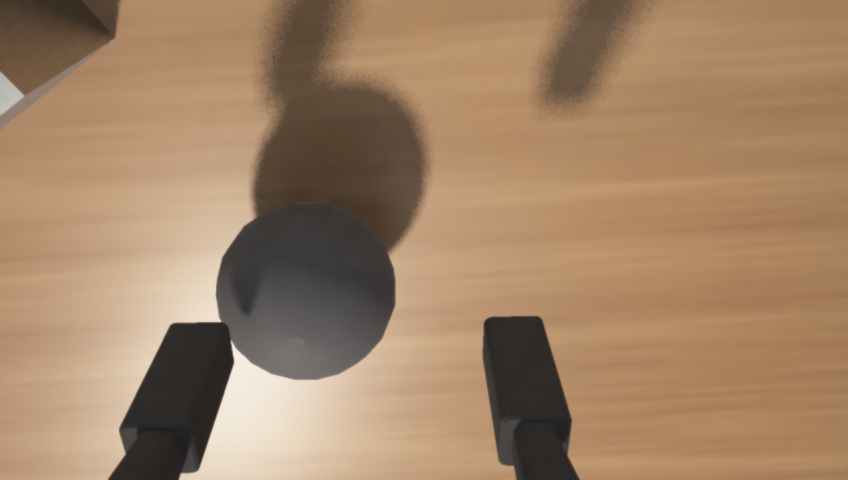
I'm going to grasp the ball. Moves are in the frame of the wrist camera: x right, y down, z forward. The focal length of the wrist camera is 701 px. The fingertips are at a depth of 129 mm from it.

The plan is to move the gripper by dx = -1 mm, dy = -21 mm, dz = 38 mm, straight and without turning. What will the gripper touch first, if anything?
The ball

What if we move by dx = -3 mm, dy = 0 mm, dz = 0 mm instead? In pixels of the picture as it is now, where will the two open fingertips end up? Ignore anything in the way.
(216, 343) and (466, 338)

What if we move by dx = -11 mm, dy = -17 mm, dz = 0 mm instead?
(173, 248) and (424, 244)

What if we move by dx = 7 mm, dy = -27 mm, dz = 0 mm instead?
(273, 195) and (523, 191)

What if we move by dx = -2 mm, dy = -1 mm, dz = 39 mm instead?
(268, 317) and (460, 313)

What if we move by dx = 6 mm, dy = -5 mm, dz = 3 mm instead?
(269, 312) and (513, 308)

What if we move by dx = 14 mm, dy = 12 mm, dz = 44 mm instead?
(339, 367) and (524, 363)
